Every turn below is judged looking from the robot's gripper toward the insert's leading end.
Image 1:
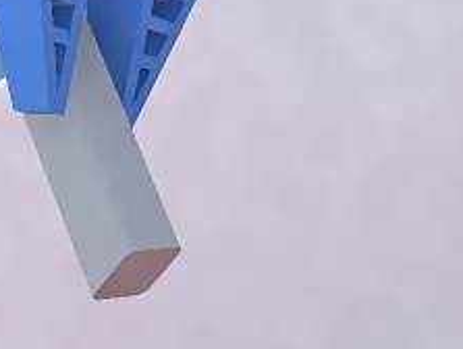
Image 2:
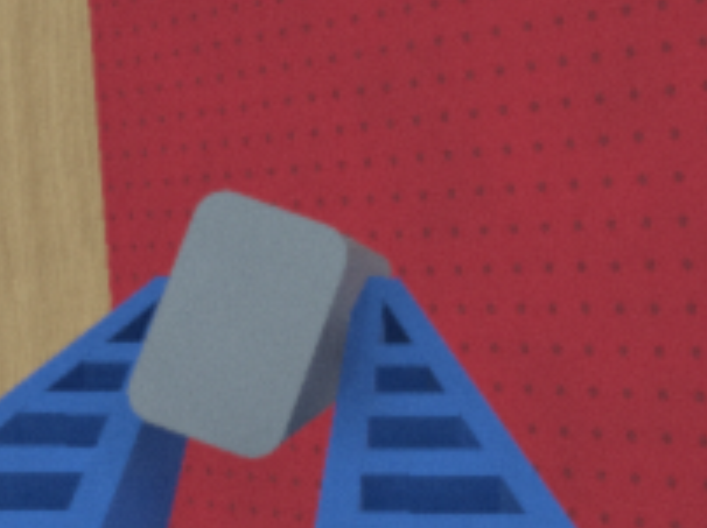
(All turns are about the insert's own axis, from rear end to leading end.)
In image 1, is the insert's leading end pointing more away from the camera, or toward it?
Toward

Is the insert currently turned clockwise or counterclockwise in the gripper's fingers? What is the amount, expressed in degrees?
Clockwise, 19.0°
